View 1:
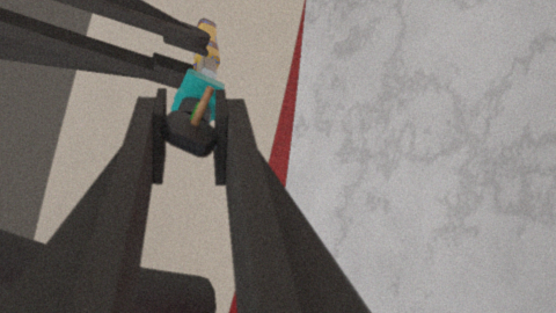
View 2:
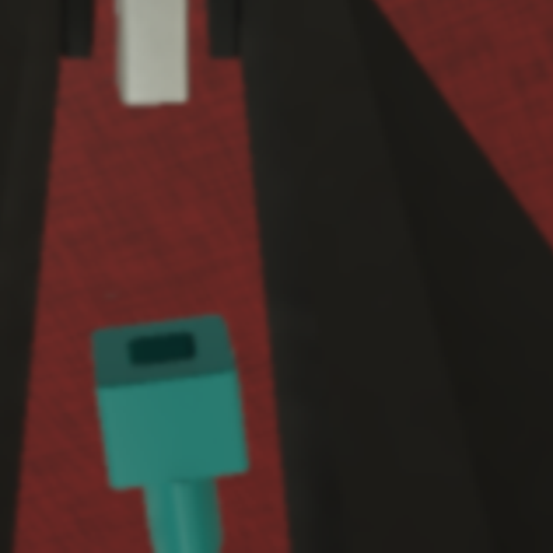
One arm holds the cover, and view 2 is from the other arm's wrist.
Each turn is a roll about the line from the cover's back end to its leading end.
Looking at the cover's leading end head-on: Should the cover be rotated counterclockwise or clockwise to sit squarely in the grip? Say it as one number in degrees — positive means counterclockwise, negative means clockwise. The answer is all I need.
-23
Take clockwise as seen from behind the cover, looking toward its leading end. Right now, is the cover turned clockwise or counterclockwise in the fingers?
clockwise
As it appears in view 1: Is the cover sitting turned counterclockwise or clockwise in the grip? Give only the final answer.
clockwise
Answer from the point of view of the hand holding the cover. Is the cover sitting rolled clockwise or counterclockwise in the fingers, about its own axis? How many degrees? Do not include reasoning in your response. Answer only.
clockwise, 23 degrees
